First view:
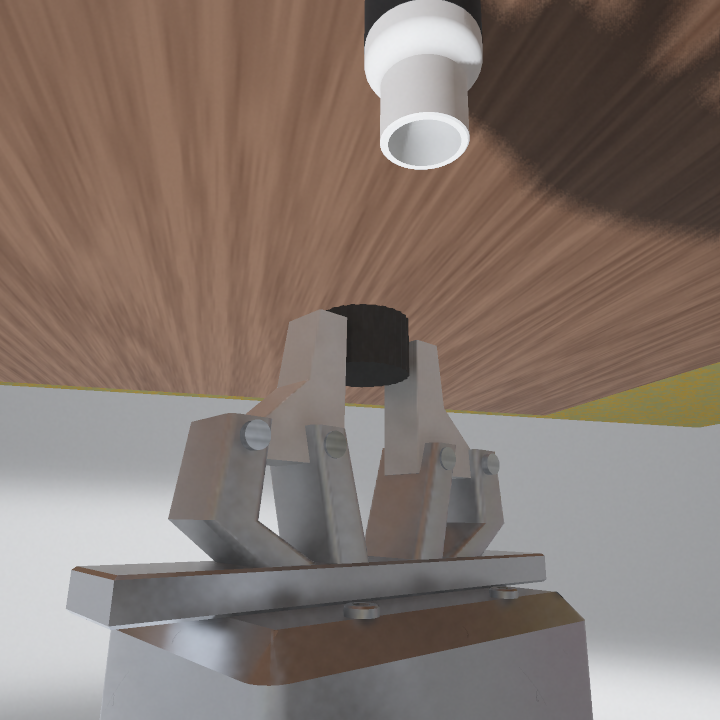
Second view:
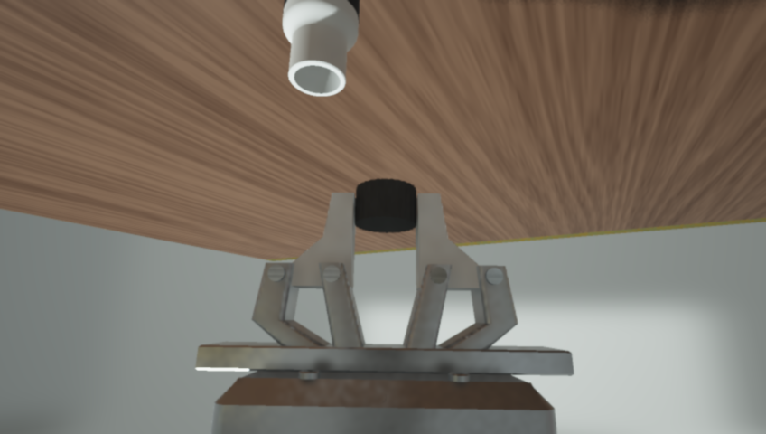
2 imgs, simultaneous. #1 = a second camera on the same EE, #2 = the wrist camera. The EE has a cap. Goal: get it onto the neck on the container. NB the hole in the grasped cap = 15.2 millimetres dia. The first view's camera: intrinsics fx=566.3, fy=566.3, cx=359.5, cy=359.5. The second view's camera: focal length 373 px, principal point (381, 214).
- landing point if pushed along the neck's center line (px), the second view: (386, 142)
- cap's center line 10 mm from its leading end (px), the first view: (362, 368)
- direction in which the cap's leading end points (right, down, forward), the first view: [0.01, -0.96, 0.30]
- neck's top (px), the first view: (424, 144)
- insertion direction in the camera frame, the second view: [0.01, -0.96, 0.27]
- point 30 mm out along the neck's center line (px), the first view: (427, 328)
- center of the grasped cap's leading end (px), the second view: (386, 189)
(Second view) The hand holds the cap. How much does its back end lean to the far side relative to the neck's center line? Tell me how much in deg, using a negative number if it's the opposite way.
-1
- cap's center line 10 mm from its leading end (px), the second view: (385, 220)
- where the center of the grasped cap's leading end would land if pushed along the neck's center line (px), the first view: (363, 249)
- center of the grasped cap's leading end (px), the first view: (362, 321)
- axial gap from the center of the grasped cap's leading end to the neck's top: 16 mm
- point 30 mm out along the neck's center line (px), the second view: (309, 197)
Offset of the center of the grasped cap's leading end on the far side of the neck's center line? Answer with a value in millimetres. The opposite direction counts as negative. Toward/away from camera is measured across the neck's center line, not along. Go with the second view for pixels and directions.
31
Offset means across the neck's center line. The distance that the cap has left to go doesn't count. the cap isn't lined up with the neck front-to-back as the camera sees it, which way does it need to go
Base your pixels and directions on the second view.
forward, toward the camera
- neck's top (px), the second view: (317, 80)
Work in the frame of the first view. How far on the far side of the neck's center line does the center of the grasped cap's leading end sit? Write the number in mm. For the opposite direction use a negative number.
35
